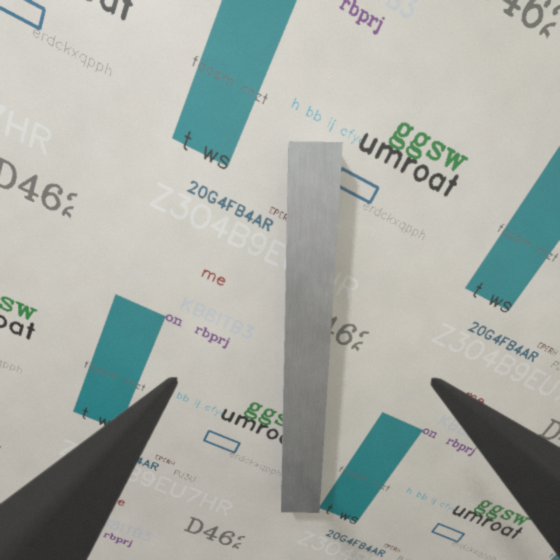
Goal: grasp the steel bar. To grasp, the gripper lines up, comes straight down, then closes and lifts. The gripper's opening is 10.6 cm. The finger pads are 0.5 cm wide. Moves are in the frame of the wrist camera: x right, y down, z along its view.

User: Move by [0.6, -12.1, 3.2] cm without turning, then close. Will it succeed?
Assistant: No

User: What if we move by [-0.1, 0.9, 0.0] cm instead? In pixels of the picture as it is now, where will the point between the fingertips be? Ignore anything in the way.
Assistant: [301, 403]
